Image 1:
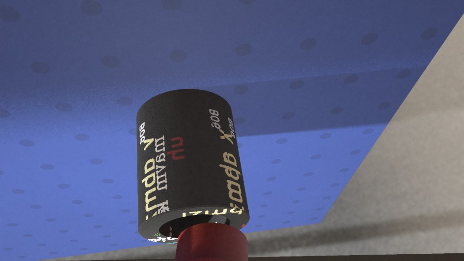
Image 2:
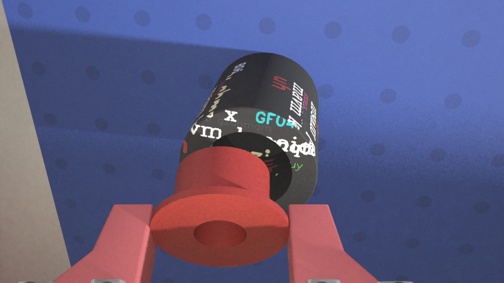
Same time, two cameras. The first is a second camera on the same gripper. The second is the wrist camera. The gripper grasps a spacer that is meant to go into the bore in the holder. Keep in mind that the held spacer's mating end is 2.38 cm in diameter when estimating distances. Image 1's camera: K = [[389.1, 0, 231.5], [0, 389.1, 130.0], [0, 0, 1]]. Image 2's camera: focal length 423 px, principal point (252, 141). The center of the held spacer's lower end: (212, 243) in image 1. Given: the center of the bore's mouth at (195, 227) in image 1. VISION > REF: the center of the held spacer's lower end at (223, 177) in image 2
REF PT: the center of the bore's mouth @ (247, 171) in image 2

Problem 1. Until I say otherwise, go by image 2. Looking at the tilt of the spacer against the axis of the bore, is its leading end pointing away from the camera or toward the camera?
Toward
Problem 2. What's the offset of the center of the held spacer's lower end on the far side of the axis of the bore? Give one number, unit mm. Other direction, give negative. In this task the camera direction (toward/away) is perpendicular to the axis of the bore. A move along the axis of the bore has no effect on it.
-0.2
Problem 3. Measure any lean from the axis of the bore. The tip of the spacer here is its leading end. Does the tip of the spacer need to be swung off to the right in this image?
Yes.
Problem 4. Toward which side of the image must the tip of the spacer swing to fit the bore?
Right
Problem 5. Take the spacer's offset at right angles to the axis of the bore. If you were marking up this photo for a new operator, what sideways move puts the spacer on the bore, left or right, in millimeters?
Right, 5.5 mm
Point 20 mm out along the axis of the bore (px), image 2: (234, 219)
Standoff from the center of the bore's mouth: 5.9 mm
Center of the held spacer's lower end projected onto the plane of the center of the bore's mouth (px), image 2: (227, 164)
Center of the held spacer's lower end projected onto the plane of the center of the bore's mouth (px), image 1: (210, 226)
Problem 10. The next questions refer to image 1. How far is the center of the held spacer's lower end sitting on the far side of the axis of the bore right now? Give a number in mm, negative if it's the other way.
1.4
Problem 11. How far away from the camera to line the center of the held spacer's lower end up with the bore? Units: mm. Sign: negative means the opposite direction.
-1.4
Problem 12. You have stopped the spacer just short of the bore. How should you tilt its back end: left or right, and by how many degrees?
Right, 8°
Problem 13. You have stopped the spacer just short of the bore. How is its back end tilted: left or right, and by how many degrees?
Left, 8°
